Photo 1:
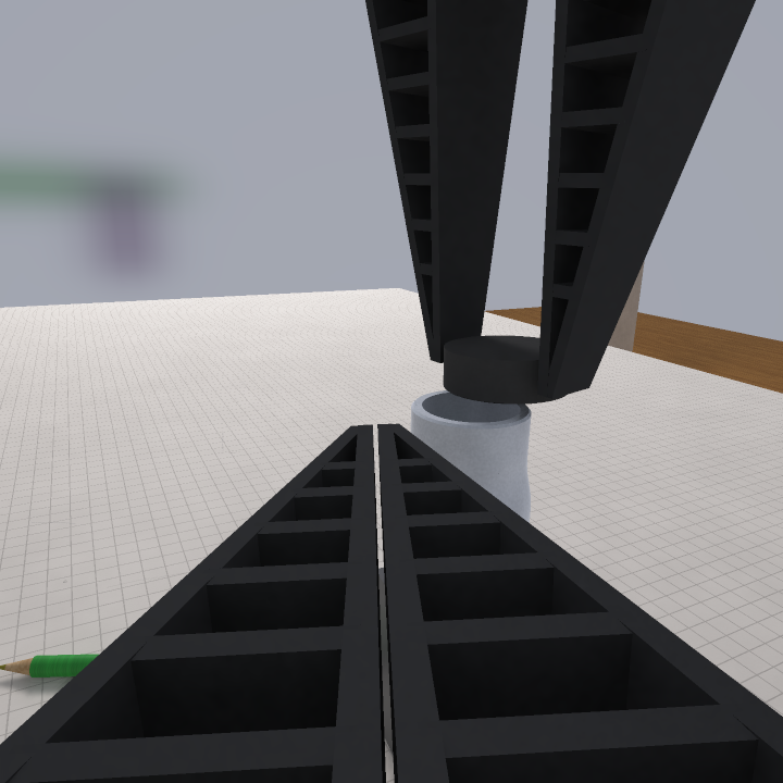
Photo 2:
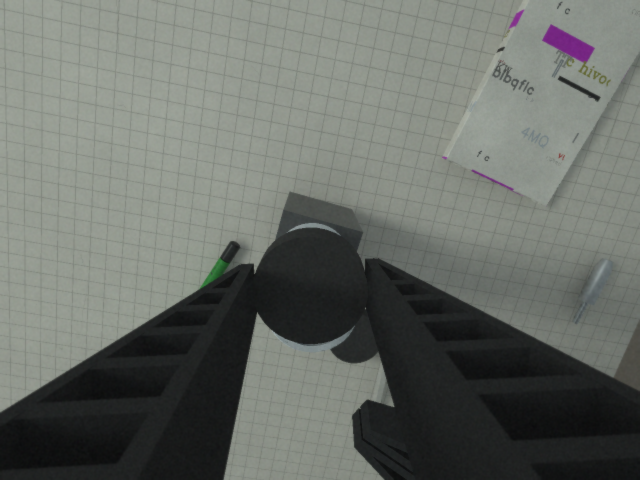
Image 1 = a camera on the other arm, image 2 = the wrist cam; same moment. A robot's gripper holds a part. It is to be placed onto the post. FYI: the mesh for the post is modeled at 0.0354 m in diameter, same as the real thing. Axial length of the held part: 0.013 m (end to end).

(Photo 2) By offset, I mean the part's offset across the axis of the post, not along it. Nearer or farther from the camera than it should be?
nearer
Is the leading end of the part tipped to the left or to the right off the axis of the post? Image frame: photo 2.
Right
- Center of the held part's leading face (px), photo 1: (505, 386)
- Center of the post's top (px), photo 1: (470, 406)
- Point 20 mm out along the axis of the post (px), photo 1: (474, 339)
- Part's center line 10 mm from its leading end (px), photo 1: (507, 355)
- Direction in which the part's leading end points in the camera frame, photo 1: [0.01, 0.96, 0.27]
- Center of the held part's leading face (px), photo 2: (311, 278)
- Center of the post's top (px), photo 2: (312, 312)
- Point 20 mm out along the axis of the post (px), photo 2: (312, 339)
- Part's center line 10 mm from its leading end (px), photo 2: (310, 289)
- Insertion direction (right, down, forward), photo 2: [-0.02, -0.27, 0.96]
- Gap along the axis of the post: 3.4 mm
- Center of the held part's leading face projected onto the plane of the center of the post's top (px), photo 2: (311, 275)
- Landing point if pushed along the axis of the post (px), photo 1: (505, 397)
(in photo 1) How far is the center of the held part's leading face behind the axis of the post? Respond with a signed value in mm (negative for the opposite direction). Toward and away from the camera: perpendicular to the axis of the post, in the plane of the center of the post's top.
11.2
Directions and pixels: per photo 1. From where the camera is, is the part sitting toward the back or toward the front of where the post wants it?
back
